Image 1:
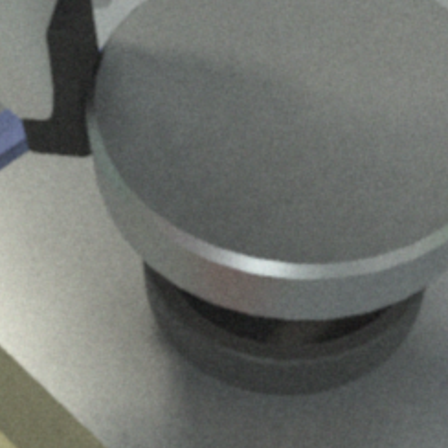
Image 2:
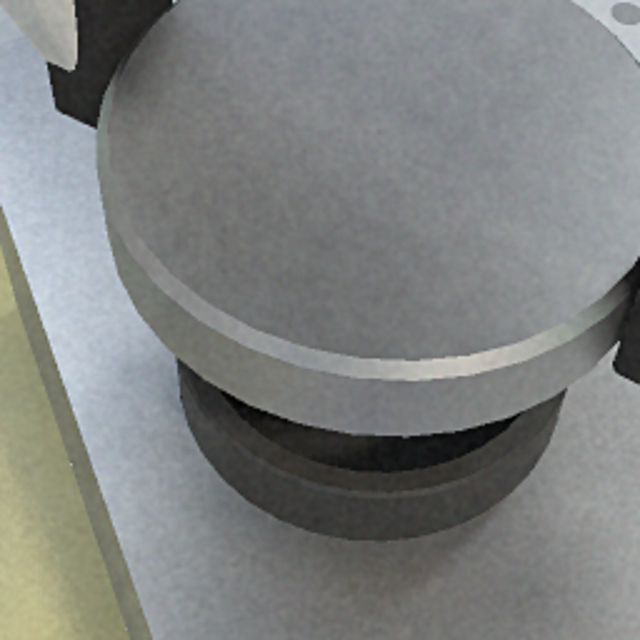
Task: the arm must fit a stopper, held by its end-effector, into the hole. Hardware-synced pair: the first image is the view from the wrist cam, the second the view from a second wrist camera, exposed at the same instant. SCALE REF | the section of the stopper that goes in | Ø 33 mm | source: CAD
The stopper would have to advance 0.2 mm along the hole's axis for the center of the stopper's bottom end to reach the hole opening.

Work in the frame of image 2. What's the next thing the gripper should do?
It's lined up and straight, so slide it straight in.
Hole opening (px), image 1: (290, 229)
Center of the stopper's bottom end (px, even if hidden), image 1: (291, 228)
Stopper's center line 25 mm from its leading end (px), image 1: (303, 99)
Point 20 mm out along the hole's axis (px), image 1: (299, 130)
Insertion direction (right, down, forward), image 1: [-0.10, 0.60, 0.79]
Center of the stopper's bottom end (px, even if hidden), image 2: (376, 314)
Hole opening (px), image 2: (378, 315)
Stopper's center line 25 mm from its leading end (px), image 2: (393, 137)
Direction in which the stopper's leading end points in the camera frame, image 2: [-0.10, 0.60, 0.80]
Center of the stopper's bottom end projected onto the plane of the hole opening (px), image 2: (376, 315)
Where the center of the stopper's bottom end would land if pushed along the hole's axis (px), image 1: (291, 229)
